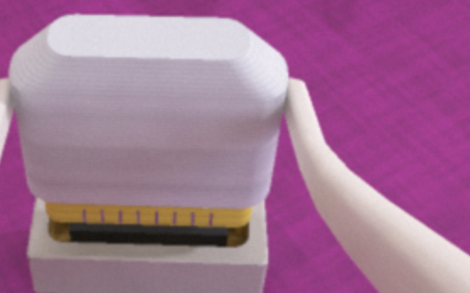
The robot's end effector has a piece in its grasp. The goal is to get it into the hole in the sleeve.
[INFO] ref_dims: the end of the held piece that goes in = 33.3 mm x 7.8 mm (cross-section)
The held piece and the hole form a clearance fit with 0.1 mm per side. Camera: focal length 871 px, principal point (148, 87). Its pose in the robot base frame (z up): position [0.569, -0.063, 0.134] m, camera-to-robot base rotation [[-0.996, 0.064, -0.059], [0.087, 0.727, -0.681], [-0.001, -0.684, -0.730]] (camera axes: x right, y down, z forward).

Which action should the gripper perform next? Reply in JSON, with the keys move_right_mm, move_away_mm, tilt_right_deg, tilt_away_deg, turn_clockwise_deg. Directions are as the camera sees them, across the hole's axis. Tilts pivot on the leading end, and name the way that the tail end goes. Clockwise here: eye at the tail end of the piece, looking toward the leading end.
{"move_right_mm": 0.0, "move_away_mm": 0.0, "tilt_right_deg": 0, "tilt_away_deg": 0, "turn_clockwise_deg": 0}
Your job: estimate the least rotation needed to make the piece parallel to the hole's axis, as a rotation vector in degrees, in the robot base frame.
[0, 0, 0]
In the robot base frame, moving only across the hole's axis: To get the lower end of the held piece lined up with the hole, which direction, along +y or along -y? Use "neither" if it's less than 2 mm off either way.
neither
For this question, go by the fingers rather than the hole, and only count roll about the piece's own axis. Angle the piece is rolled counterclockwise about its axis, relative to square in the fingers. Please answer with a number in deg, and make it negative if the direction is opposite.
-2
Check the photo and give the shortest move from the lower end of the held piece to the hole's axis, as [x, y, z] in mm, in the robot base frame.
[0.0, 0.0, 0.0]
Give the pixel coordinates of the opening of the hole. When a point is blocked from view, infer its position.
(148, 224)
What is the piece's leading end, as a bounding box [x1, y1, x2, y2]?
[46, 183, 251, 227]
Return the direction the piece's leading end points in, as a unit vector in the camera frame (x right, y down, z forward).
[0.00, 0.68, 0.73]
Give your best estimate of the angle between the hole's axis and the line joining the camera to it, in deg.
34
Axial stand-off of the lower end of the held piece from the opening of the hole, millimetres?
5.4 mm
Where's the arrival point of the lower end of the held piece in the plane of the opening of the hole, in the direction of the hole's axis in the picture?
(148, 224)
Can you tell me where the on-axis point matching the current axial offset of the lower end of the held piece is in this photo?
(148, 205)
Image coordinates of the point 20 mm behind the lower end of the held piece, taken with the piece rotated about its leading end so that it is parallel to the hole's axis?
(148, 125)
